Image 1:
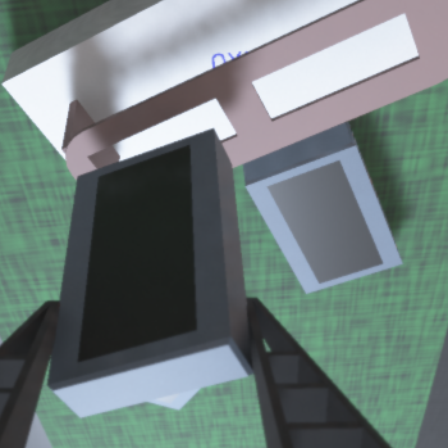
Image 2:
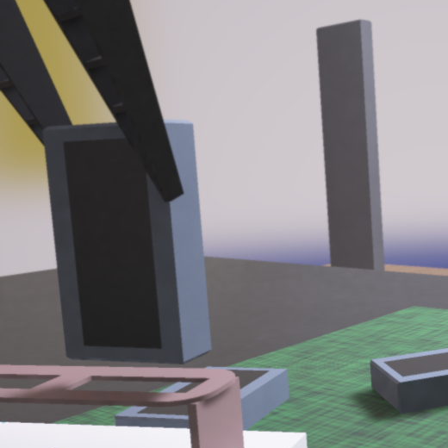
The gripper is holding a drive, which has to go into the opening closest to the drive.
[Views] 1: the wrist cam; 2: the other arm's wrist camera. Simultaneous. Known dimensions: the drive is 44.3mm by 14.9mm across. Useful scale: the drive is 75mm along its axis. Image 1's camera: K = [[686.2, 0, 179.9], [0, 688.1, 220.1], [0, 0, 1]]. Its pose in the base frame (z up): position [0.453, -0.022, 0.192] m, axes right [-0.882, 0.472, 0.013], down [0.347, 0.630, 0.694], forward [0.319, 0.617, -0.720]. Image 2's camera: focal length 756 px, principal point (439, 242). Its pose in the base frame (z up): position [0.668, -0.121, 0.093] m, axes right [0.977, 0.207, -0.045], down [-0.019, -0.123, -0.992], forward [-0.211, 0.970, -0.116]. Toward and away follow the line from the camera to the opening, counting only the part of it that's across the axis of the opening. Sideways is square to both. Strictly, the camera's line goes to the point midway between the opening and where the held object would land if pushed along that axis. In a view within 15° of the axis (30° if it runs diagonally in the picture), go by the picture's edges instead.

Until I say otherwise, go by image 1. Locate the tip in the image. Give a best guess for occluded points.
(154, 167)
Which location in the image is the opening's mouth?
(161, 146)
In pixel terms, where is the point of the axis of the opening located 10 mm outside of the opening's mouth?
(161, 167)
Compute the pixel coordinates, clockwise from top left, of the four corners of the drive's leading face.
(82, 175), (211, 129), (227, 160), (102, 203)
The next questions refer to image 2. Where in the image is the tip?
(139, 356)
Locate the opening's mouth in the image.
(136, 383)
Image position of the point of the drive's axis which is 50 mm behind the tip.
(125, 202)
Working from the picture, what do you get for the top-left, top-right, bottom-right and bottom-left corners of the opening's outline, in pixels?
(59, 389), (91, 375), (210, 378), (185, 392)
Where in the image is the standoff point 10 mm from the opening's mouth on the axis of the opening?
(133, 354)
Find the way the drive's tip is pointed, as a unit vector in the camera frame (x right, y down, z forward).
[0.04, 0.99, 0.12]
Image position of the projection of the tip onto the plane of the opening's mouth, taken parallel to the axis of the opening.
(141, 384)
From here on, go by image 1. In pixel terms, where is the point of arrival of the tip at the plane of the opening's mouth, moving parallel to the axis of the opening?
(154, 148)
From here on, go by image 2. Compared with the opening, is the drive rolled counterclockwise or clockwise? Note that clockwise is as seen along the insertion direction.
Clockwise
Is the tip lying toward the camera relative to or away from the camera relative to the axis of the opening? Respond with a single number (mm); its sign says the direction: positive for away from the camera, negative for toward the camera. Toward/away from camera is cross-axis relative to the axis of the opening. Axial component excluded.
-1.5
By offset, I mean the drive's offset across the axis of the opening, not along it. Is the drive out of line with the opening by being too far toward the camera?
Yes
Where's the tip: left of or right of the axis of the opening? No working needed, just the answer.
Right
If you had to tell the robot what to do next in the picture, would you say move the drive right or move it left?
I'd say move it left.
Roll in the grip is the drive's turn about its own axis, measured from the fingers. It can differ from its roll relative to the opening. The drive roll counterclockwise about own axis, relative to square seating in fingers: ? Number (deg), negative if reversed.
23
